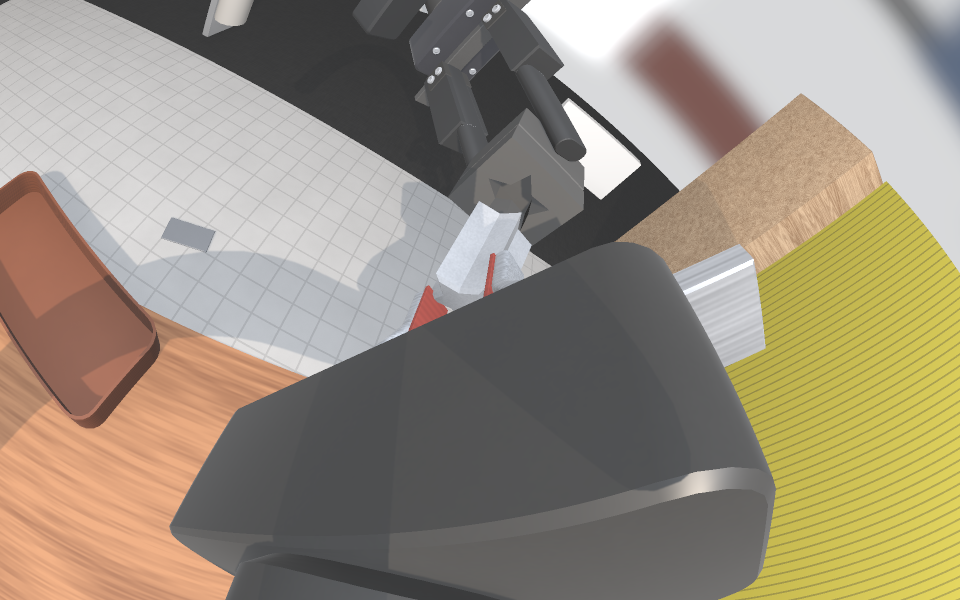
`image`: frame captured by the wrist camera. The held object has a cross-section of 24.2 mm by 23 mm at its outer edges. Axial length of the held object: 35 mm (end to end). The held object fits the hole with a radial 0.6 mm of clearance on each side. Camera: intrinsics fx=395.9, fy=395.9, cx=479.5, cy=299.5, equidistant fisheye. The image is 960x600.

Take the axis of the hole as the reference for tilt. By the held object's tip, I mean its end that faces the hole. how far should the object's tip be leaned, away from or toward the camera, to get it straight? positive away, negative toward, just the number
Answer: +15°

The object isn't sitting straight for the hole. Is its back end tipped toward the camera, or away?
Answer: Away

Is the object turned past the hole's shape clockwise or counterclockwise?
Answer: clockwise

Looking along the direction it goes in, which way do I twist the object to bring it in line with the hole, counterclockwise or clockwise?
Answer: Twist it 15° counterclockwise.

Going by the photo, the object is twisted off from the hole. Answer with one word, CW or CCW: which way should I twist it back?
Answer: CCW

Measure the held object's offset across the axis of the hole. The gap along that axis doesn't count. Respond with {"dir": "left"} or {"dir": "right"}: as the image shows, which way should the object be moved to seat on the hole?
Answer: {"dir": "right"}

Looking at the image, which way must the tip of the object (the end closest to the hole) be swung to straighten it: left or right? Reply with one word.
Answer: left
